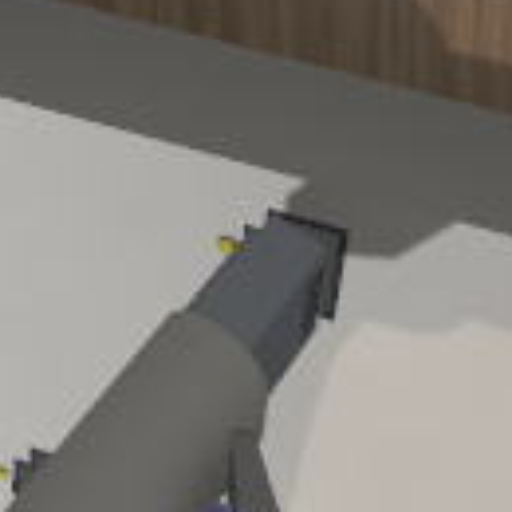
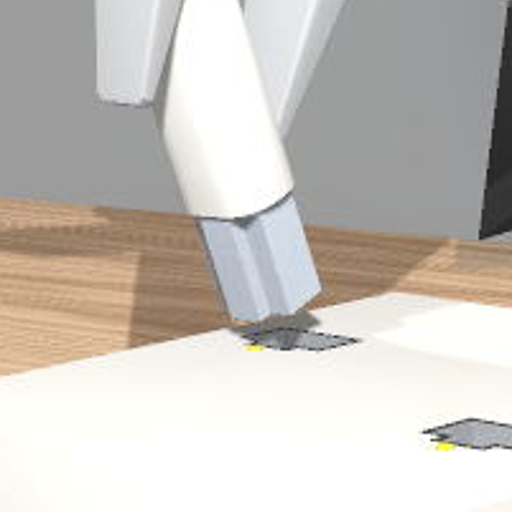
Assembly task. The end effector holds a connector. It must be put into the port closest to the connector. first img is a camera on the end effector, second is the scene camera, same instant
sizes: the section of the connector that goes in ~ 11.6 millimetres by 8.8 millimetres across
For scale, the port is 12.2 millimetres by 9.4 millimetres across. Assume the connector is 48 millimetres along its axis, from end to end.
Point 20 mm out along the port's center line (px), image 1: [266, 440]
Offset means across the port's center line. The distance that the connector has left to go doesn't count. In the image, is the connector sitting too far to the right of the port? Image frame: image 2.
No
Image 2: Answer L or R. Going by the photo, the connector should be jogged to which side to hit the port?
R
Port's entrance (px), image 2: [300, 339]
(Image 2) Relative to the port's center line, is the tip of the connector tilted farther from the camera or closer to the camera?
Farther
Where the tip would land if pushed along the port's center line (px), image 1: [302, 235]
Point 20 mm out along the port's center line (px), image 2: [298, 185]
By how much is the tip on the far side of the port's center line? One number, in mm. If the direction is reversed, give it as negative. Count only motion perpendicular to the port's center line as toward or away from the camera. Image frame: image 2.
2.8
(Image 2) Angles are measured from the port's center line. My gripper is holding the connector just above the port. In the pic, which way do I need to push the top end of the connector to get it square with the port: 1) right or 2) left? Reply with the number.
1
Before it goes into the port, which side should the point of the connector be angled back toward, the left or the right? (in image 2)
It should be angled back toward the left.
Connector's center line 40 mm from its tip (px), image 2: [185, 22]
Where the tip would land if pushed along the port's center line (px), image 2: [273, 335]
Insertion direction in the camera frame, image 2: [0.01, 1.00, 0.09]
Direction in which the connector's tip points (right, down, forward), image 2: [0.27, 0.90, 0.33]
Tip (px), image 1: [295, 270]
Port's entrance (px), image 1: [301, 265]
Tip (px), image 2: [272, 301]
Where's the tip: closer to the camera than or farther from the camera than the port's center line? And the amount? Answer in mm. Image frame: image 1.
Closer, 4.5 mm
